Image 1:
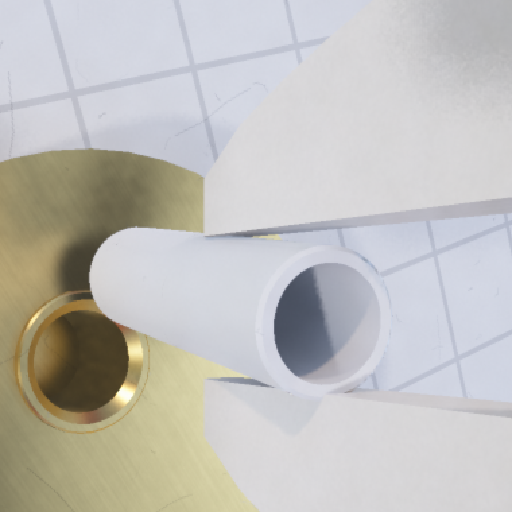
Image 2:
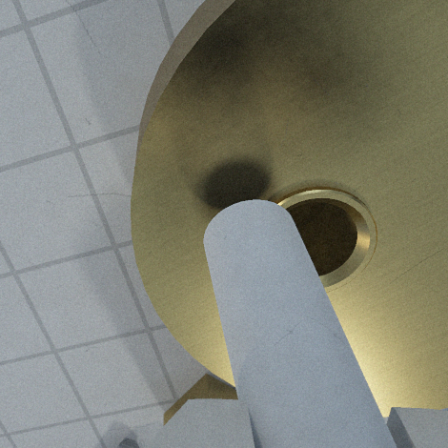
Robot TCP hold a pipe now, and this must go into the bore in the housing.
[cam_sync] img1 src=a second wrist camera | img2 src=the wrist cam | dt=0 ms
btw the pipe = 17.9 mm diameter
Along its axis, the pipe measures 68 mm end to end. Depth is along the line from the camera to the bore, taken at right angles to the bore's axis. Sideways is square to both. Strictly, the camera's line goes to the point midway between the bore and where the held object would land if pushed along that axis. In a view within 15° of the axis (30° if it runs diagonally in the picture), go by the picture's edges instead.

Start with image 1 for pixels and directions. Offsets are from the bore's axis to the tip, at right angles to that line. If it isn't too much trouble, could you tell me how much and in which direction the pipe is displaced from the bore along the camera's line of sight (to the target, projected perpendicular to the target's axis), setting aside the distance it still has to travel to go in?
5.2 mm away from the camera

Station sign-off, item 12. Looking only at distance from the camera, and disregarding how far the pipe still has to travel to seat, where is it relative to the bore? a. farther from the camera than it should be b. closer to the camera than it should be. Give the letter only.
a

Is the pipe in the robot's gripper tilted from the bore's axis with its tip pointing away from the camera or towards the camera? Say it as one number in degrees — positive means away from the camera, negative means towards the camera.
9

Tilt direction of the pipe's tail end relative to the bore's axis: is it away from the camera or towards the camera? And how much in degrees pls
9 degrees towards

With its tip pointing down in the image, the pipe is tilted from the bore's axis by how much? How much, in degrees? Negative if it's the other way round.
-6
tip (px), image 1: (138, 277)
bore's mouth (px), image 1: (87, 362)
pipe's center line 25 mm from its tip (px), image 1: (189, 290)
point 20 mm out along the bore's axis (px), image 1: (138, 370)
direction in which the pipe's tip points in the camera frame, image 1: [-0.42, -0.11, 0.90]
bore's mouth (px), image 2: (314, 246)
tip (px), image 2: (249, 237)
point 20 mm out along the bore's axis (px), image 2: (342, 303)
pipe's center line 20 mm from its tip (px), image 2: (274, 312)
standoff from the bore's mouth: 7.6 mm
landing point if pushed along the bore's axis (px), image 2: (243, 218)
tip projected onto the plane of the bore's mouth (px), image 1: (119, 277)

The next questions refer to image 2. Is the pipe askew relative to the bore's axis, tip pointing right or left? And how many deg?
1 degree left

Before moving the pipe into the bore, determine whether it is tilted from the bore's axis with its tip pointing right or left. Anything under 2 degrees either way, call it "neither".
neither
